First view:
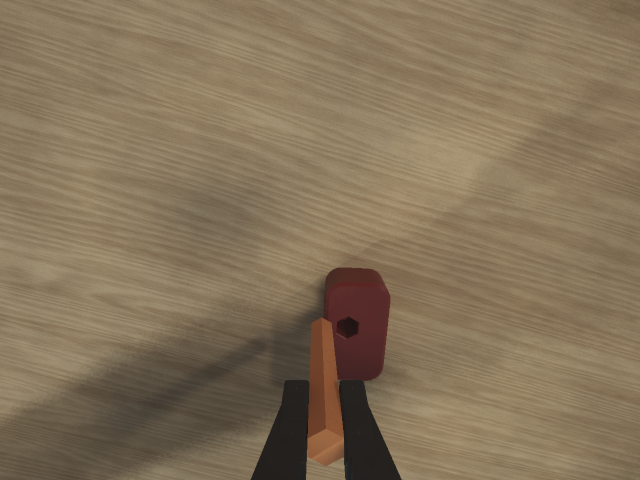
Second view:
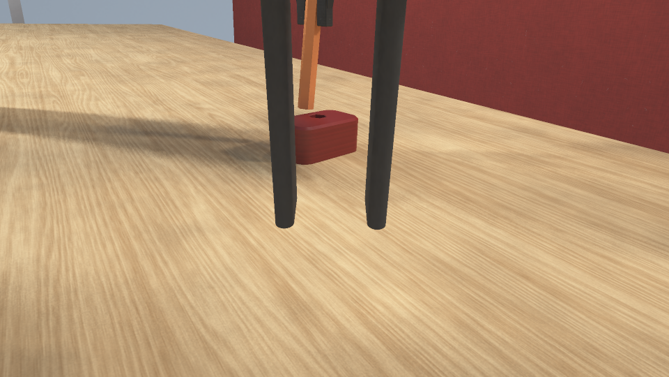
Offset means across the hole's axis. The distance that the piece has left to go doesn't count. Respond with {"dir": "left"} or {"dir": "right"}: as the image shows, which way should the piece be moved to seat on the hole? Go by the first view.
{"dir": "right"}
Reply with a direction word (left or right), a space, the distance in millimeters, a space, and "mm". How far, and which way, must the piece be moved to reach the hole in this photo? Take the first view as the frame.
right 13.4 mm
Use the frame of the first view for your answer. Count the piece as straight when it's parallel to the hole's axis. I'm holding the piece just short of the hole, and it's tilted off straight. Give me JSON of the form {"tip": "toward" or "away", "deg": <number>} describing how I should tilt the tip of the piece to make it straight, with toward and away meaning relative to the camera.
{"tip": "toward", "deg": 5}
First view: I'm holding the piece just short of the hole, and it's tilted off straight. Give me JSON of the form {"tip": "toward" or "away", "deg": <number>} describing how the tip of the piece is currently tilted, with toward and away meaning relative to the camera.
{"tip": "away", "deg": 5}
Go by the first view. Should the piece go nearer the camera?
No
